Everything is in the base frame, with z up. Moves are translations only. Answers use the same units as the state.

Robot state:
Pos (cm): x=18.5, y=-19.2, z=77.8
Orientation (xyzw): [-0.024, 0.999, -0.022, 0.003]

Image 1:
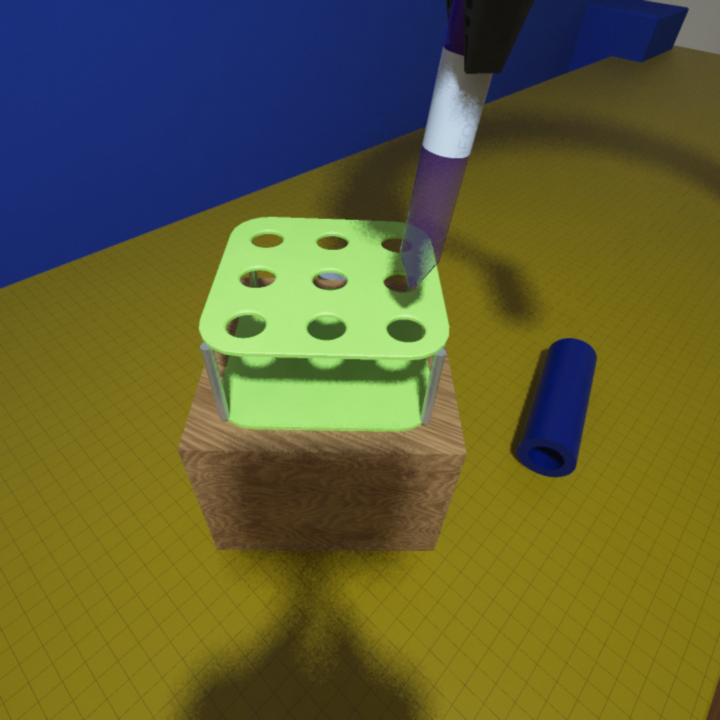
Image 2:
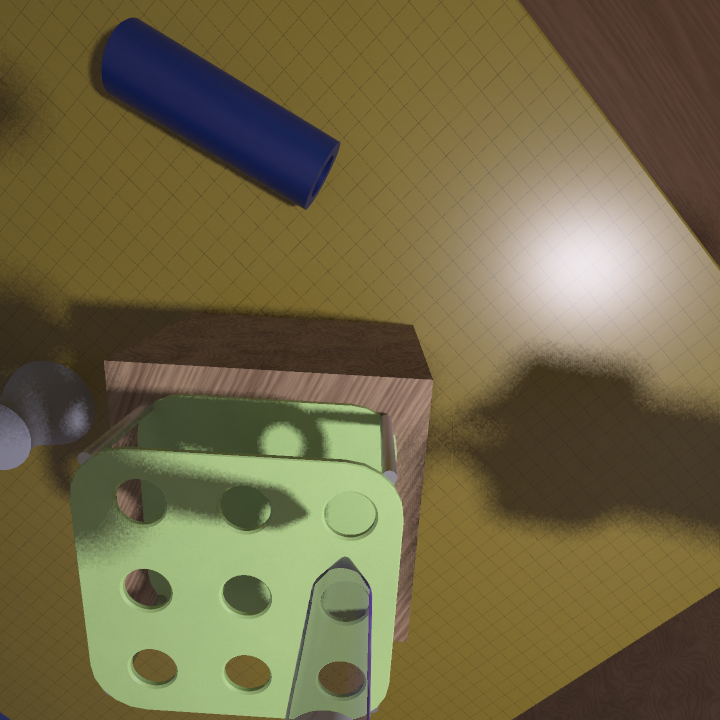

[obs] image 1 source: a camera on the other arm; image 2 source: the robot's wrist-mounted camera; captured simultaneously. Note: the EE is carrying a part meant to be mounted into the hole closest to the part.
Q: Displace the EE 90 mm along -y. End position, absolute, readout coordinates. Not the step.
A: x=18.5, y=-28.2, z=77.8

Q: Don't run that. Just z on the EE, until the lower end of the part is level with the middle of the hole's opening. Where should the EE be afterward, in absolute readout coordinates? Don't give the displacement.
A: x=18.5, y=-19.2, z=75.6
